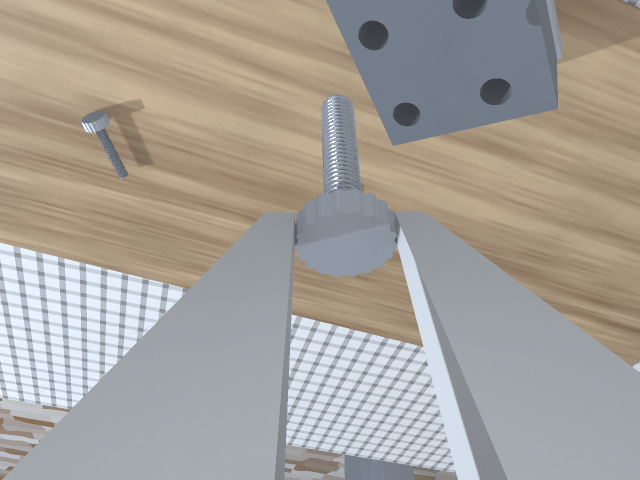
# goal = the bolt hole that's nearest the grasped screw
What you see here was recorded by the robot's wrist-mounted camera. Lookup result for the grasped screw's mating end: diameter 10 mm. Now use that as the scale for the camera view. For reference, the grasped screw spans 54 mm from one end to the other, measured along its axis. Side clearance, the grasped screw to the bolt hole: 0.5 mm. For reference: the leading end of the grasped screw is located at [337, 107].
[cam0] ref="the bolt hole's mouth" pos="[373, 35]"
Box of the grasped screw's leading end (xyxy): [321, 94, 353, 121]
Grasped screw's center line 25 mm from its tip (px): [340, 163]
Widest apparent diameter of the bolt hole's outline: 31 px
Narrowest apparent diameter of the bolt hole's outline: 29 px
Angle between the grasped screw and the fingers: 21°
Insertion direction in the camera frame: [0.27, -0.73, 0.63]
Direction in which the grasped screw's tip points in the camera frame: [-0.02, -0.76, 0.65]
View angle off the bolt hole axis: 29°
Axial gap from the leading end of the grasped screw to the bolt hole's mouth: 45.8 mm
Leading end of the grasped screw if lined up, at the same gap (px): [341, 109]
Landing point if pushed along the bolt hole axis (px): [369, 34]
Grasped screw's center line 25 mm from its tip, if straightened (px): [314, 160]

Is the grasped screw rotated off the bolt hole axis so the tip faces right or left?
Left

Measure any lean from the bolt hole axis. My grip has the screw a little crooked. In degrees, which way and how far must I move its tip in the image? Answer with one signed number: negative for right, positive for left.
-16°
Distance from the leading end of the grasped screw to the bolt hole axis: 1.4 mm
